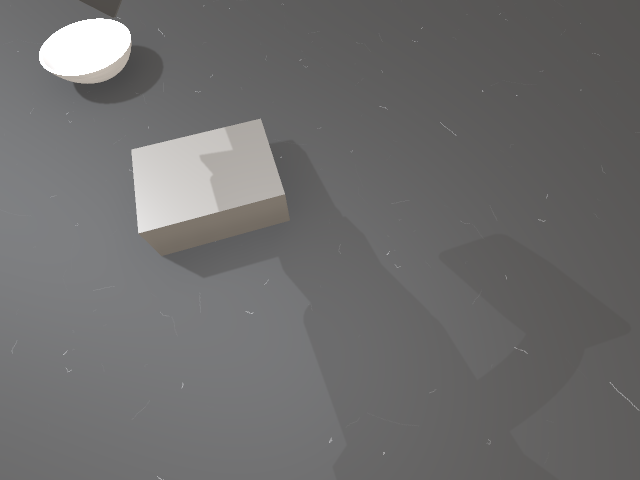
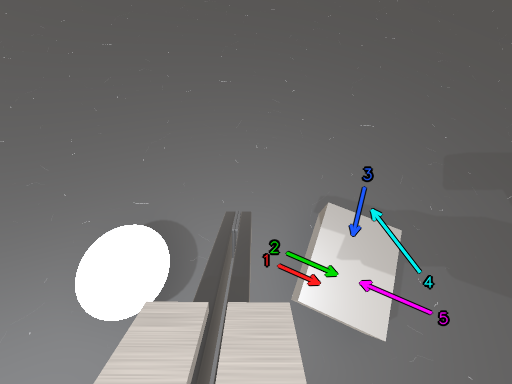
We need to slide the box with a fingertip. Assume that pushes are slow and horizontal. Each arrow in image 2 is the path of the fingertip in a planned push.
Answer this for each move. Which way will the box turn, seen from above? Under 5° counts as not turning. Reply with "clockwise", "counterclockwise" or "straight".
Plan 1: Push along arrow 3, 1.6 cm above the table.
straight
